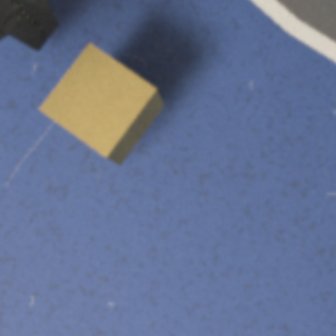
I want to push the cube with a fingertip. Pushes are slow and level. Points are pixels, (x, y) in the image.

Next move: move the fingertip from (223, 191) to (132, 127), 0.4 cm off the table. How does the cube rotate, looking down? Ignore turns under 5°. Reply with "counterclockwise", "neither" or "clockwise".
neither
